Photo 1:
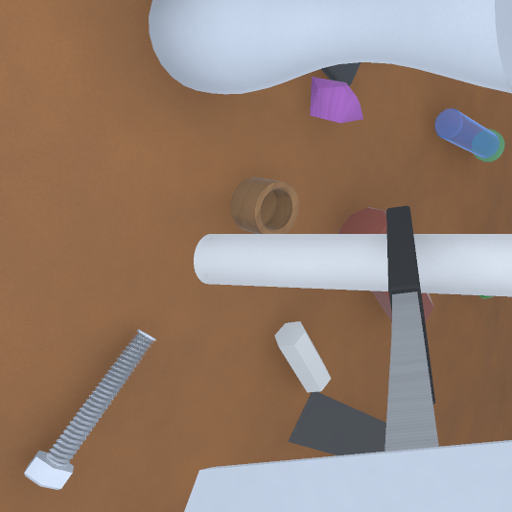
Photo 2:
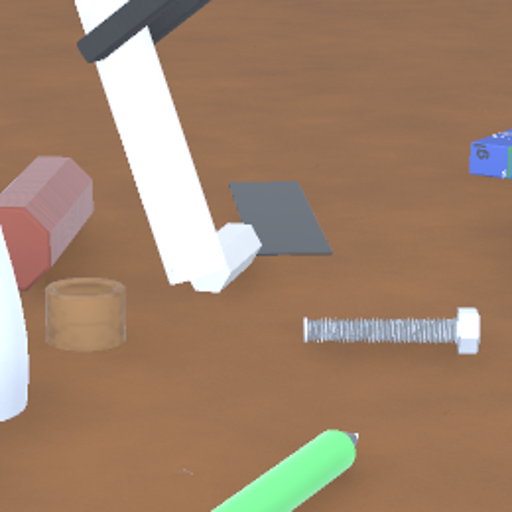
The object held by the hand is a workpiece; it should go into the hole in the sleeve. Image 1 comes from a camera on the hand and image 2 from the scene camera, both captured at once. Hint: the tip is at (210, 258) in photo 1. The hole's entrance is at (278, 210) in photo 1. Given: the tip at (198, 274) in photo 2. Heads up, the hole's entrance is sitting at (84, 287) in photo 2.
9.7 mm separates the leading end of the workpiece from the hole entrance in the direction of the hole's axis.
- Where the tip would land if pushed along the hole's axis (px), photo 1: (195, 253)
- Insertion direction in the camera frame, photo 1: [-0.79, -0.15, 0.60]
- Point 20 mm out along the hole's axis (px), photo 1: (311, 217)
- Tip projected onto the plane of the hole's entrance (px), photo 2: (198, 306)

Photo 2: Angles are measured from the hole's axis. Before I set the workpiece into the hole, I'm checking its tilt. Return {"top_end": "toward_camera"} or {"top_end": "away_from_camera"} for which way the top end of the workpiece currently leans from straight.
{"top_end": "away_from_camera"}

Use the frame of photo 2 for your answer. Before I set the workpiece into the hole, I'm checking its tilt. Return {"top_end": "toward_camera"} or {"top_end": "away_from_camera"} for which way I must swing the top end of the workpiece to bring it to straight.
{"top_end": "toward_camera"}

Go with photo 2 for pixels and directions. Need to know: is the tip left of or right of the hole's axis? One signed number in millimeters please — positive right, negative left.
+34.4

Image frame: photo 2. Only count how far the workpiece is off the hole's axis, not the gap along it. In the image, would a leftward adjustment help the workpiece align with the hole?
Yes
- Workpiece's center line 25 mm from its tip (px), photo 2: (171, 194)
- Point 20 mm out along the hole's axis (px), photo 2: (83, 223)
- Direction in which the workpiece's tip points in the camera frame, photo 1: [-0.95, 0.02, 0.33]

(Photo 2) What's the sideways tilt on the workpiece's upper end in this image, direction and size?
Left, 18.0°

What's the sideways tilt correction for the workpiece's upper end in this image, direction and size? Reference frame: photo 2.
Right, 18.0°
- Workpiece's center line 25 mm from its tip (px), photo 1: (271, 260)

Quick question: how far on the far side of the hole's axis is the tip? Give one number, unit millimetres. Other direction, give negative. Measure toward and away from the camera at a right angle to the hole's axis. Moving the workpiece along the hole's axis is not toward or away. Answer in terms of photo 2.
-23.2

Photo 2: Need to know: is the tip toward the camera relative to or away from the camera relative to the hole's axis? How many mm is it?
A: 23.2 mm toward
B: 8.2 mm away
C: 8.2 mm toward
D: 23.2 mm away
A
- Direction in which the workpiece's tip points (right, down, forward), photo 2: [0.31, 0.94, 0.16]

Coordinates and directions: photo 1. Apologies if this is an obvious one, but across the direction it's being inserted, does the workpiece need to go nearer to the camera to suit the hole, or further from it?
further

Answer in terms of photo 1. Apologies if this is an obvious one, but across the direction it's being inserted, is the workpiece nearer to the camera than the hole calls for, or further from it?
nearer
